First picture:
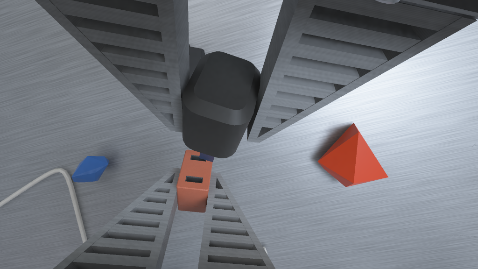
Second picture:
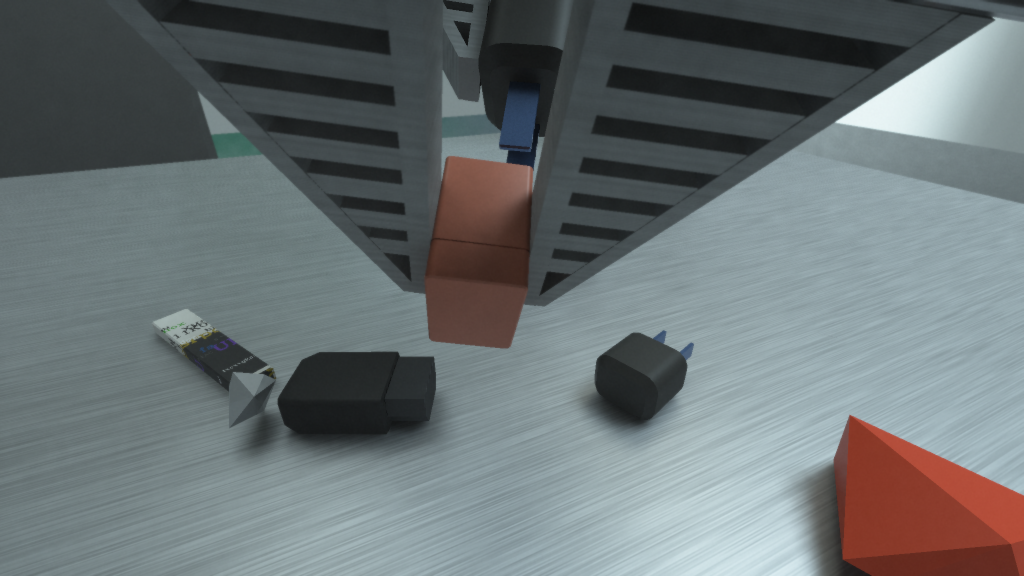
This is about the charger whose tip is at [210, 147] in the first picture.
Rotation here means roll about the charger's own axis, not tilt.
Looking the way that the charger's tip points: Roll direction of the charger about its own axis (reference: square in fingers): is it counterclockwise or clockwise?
clockwise
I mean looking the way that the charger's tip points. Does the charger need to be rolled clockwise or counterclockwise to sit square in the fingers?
counterclockwise
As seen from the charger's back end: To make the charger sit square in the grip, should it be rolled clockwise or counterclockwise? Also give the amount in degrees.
counterclockwise, 9.2°
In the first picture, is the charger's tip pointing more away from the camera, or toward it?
away
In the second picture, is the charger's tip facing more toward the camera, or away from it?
toward
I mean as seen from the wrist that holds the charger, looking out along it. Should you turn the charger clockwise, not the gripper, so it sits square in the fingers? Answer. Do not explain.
no
